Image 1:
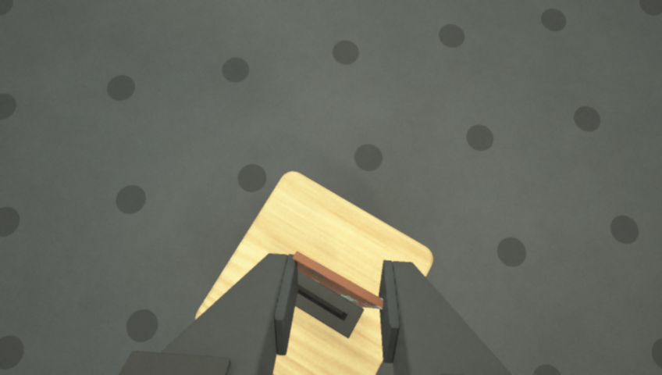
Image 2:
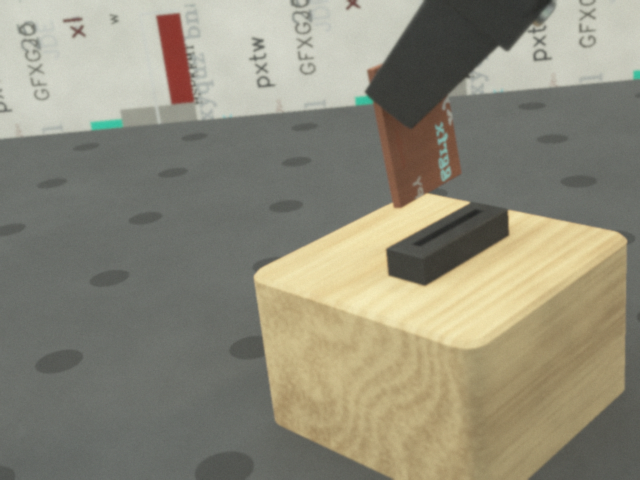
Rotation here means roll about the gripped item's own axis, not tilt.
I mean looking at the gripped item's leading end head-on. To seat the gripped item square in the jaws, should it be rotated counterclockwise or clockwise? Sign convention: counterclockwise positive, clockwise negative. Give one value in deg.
-25
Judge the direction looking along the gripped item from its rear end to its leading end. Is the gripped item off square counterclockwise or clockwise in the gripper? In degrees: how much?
clockwise, 25°
